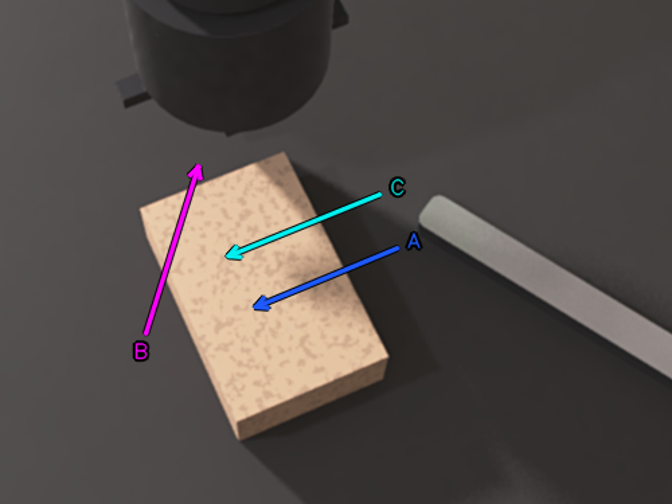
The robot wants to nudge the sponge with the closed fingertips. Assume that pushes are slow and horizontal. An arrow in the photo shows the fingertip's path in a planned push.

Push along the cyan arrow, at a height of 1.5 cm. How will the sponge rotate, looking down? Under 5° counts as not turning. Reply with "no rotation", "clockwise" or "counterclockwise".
counterclockwise
